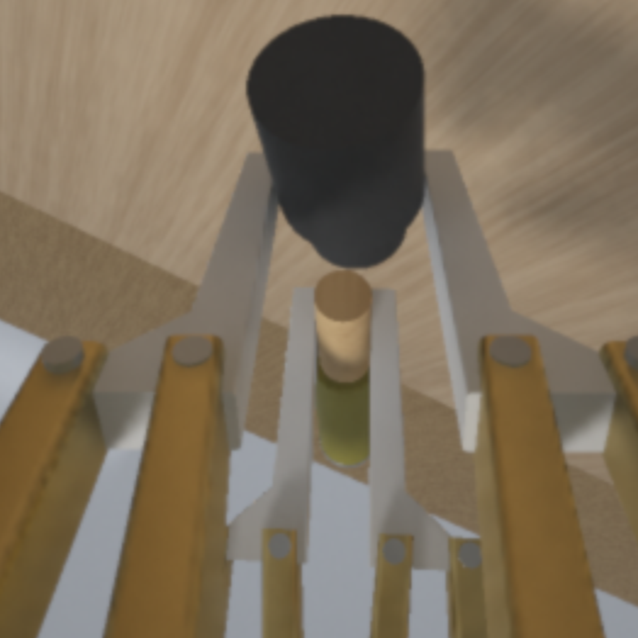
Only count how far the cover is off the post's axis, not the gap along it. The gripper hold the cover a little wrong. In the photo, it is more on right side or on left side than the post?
Right side

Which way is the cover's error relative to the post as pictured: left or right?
Right

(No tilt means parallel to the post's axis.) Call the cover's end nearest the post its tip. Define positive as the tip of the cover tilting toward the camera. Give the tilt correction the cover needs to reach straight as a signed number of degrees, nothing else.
3

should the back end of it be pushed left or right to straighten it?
right

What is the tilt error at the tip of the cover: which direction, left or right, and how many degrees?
Right, 5°
